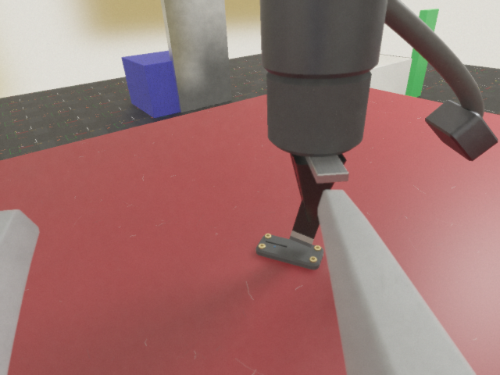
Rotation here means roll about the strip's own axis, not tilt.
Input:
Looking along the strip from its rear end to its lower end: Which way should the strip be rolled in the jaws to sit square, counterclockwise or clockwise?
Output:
counterclockwise

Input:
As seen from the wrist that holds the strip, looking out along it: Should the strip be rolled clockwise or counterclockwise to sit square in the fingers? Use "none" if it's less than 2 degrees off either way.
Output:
counterclockwise
